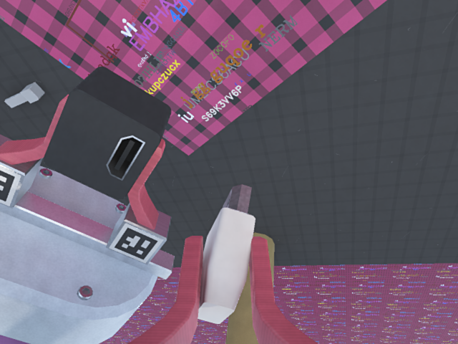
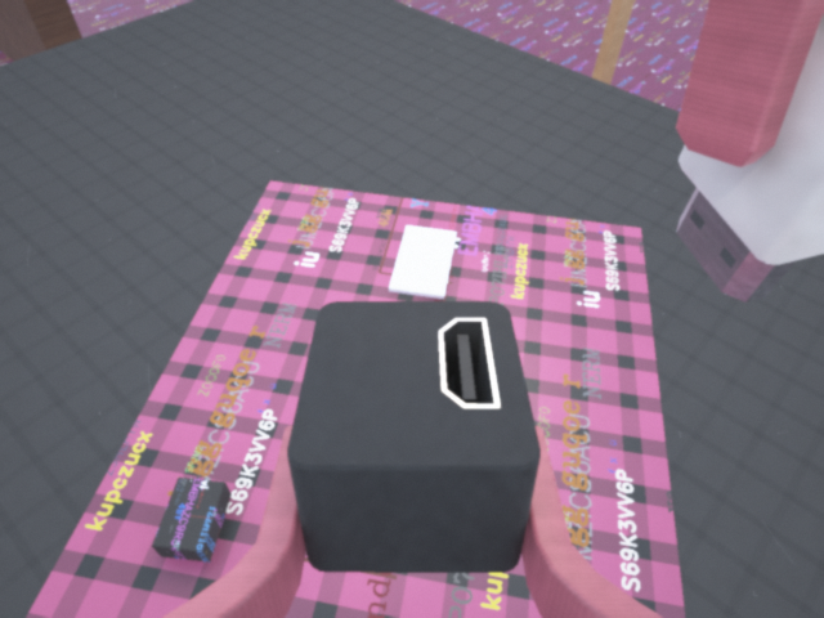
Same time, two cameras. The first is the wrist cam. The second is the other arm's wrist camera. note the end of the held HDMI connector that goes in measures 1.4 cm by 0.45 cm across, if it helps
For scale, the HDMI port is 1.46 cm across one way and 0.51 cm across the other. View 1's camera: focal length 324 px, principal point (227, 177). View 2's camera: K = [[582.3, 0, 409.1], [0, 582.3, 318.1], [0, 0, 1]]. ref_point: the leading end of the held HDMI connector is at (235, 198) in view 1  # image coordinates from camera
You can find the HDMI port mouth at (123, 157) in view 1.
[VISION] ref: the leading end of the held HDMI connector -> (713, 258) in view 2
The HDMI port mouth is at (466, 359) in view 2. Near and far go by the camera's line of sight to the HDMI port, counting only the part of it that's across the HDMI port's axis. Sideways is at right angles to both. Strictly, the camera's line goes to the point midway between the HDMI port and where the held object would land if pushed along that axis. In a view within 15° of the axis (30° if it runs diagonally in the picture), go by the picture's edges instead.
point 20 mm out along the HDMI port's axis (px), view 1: (98, 204)
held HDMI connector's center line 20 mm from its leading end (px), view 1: (221, 267)
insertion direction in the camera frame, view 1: [0.02, -0.58, 0.81]
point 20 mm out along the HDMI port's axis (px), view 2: (477, 199)
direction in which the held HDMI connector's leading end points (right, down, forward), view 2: [-0.01, 0.58, 0.81]
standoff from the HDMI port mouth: 7.1 mm
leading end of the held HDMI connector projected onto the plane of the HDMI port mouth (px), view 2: (696, 306)
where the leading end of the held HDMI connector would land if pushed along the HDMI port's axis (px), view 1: (235, 182)
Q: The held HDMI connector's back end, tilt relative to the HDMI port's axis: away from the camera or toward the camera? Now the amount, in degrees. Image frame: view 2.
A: 16 degrees toward
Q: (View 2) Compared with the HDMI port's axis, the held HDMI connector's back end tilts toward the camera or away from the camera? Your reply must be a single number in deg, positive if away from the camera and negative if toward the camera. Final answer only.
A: -16
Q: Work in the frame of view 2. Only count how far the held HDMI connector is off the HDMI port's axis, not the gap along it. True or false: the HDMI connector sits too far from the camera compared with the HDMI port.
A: True
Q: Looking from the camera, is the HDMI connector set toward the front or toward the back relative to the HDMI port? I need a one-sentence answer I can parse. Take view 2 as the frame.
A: It is set toward the back.
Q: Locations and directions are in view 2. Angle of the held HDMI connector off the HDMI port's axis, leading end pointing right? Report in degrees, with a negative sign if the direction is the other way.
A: -7
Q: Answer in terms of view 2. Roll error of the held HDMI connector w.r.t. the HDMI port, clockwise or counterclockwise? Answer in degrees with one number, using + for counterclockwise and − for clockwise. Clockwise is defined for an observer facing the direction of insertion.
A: 17
